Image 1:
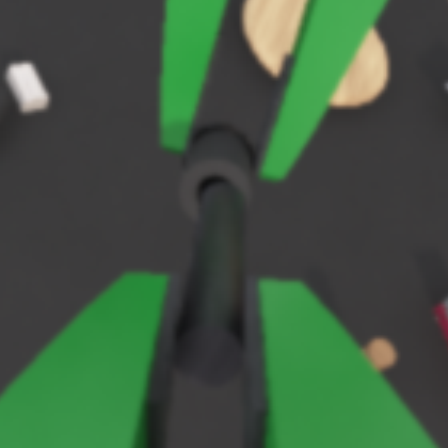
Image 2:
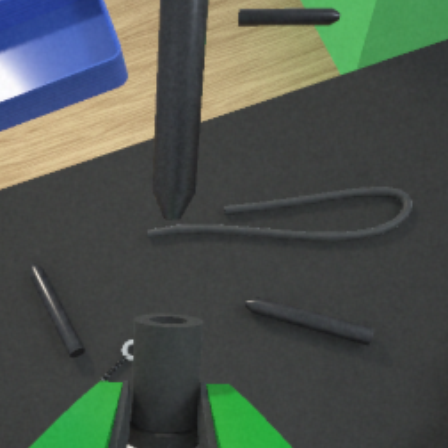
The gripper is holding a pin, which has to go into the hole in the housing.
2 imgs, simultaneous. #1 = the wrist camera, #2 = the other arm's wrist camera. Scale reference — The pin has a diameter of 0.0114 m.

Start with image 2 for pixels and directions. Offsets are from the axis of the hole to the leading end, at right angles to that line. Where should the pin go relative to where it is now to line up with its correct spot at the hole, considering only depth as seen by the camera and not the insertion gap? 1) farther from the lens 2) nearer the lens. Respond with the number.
1
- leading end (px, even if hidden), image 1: [224, 195]
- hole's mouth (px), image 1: [215, 193]
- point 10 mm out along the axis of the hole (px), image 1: [214, 205]
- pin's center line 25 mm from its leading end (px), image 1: [220, 230]
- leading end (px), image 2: [172, 219]
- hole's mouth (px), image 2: [168, 319]
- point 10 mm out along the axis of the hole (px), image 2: [170, 287]
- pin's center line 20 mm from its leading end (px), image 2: [176, 136]
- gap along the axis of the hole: 29 mm
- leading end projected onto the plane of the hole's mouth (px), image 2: [167, 326]
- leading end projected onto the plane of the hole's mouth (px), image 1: [225, 163]
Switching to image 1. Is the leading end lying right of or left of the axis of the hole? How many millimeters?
2 mm right
